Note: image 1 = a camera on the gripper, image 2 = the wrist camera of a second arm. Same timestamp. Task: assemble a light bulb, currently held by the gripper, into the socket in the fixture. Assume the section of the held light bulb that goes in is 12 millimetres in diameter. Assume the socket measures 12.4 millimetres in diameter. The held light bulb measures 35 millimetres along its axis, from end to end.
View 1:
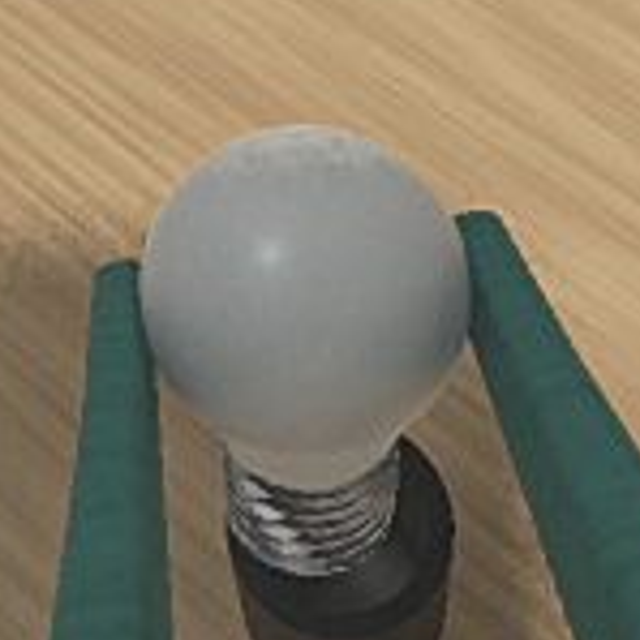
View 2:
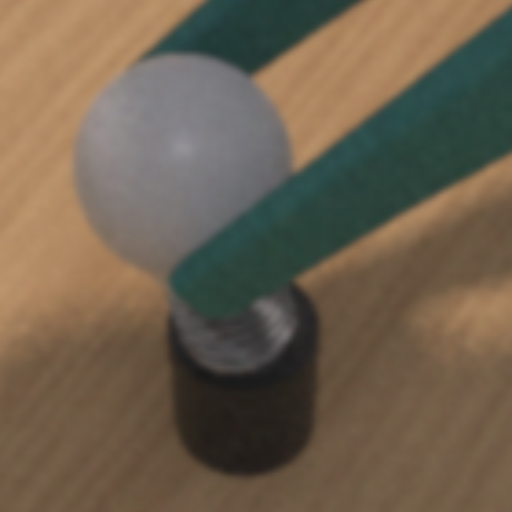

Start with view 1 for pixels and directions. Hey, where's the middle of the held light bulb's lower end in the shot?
(309, 500)
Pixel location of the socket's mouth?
(338, 523)
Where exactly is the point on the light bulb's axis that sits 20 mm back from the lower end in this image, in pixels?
(305, 335)
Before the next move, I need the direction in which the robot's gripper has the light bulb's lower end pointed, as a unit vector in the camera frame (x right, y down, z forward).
[0.10, 0.71, 0.69]
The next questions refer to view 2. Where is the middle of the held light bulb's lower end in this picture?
(239, 325)
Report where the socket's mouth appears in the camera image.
(243, 326)
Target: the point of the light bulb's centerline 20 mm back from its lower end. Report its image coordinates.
(195, 202)
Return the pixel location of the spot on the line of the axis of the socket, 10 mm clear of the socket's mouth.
(241, 267)
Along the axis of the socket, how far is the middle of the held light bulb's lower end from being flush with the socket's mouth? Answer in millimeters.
2.9 mm
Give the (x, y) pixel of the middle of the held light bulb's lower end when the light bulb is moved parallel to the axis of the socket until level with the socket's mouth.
(240, 342)
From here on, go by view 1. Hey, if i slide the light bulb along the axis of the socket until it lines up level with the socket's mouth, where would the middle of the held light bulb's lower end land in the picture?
(311, 514)
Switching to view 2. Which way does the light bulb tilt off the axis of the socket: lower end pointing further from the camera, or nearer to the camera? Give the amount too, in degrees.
0 degrees
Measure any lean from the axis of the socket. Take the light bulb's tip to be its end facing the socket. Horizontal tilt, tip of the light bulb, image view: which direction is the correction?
Left
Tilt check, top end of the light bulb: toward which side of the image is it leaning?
Left
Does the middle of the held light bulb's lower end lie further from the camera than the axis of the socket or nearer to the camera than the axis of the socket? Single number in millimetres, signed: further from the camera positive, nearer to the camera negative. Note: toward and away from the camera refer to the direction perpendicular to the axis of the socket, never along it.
-2.0
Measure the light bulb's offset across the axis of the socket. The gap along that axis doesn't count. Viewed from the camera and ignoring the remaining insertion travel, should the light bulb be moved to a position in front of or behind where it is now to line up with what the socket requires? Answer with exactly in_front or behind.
behind
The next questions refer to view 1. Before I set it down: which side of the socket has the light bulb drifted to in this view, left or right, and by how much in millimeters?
Left, 1.9 millimeters
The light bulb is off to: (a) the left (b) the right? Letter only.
a
